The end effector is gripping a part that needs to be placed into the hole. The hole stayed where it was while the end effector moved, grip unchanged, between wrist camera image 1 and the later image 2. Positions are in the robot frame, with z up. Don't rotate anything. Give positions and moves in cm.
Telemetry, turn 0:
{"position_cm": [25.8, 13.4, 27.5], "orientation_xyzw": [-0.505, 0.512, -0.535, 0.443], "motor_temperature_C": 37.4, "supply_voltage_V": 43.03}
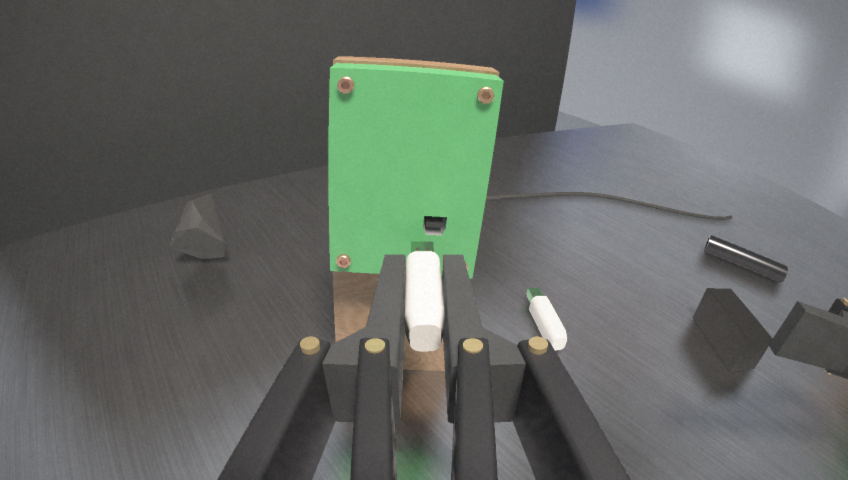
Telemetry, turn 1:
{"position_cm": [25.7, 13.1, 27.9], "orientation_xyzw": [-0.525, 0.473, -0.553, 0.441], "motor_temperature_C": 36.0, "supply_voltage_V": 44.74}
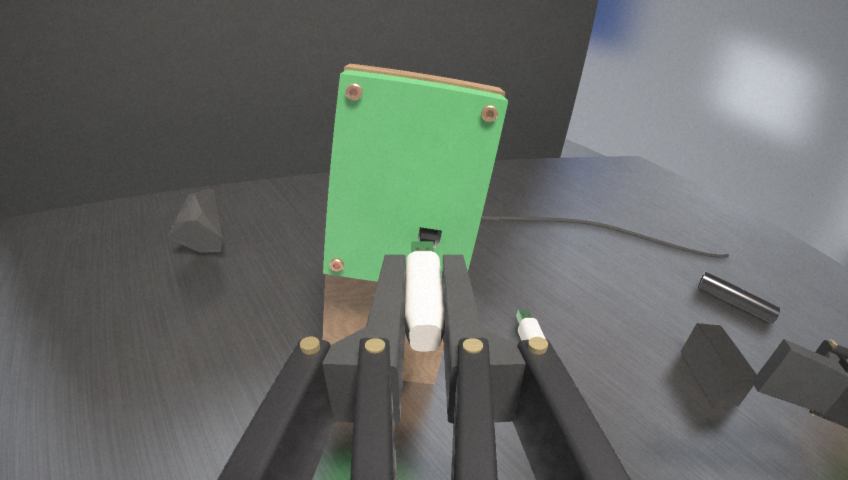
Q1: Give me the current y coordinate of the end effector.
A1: 13.1
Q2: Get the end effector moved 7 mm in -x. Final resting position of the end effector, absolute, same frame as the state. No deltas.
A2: [25.0, 13.1, 27.9]
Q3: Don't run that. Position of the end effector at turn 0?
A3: [25.8, 13.4, 27.5]
